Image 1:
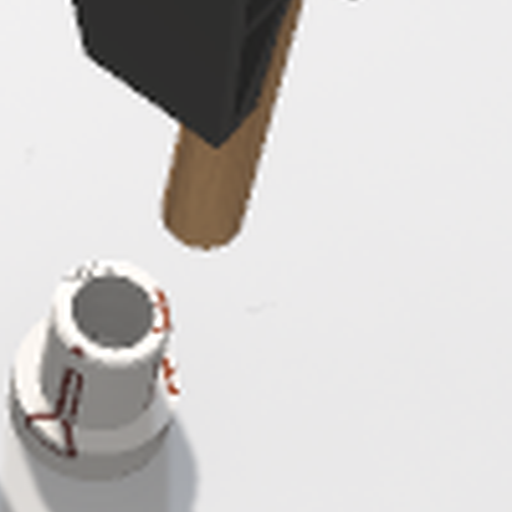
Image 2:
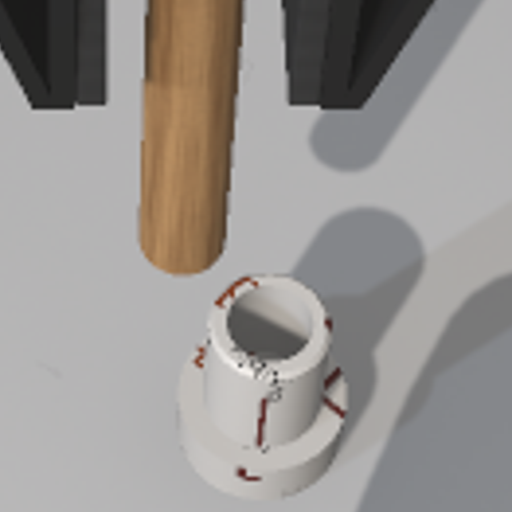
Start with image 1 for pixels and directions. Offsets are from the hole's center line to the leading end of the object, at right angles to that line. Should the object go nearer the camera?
Yes
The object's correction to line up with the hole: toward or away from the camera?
Toward
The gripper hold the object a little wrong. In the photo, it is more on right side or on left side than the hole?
Right side
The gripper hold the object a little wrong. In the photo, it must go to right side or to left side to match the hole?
Left side
